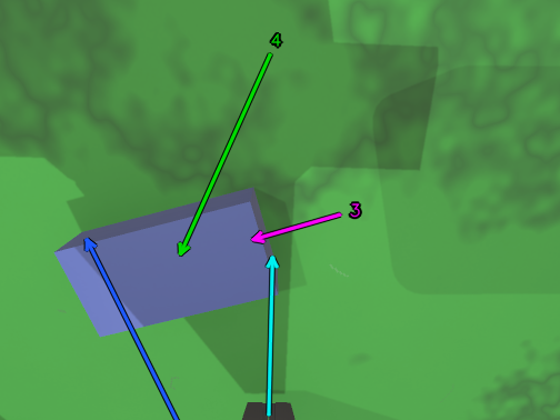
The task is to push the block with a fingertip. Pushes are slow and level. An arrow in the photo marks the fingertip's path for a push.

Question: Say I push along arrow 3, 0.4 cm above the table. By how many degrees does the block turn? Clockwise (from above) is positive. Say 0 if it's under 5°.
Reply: 0
